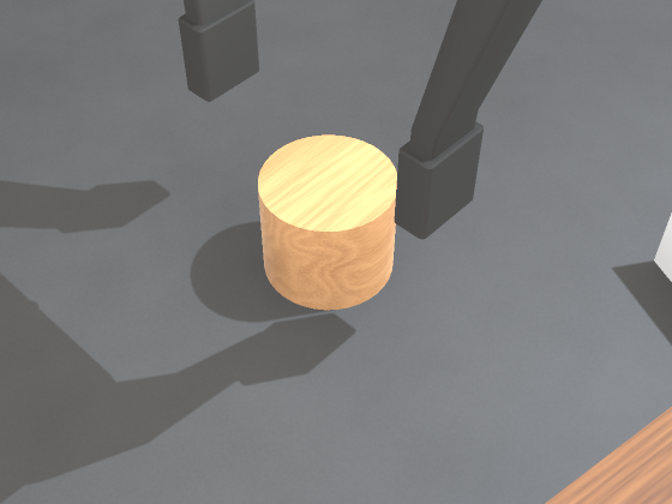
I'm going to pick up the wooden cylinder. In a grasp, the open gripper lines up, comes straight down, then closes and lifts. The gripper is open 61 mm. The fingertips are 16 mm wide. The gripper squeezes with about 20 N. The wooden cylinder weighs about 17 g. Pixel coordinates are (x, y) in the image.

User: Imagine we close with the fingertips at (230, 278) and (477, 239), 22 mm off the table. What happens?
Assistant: It slips out as the fingers close.
